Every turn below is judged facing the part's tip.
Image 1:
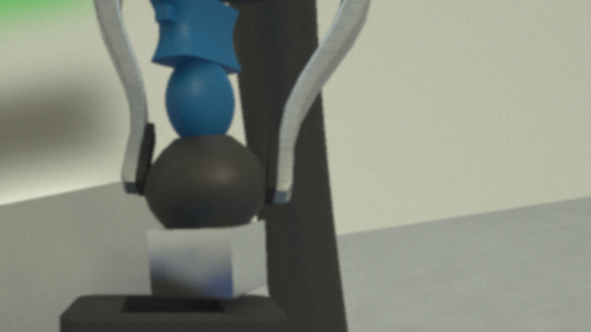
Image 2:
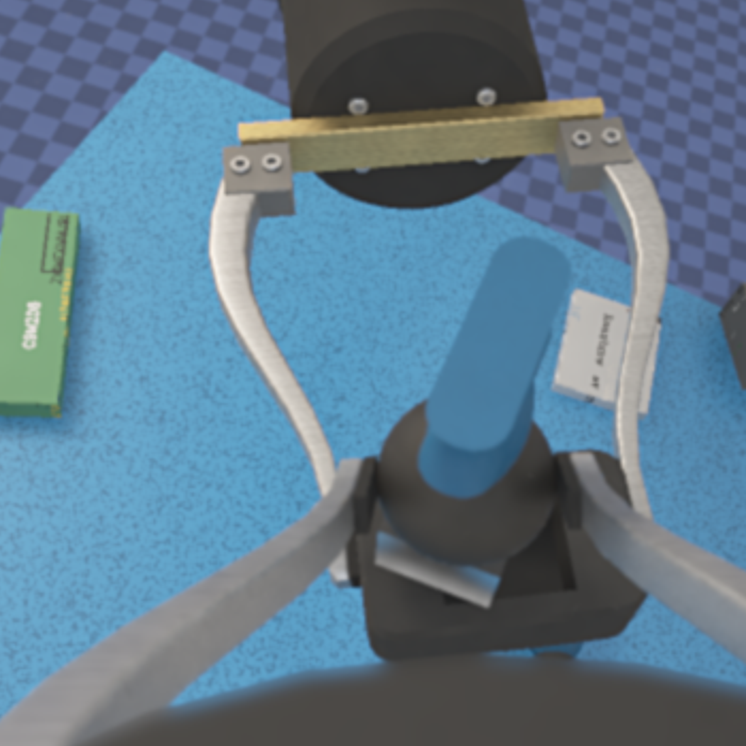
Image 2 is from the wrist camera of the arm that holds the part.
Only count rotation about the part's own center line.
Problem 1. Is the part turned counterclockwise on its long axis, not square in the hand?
Yes
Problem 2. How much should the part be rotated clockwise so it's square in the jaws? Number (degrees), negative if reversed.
21
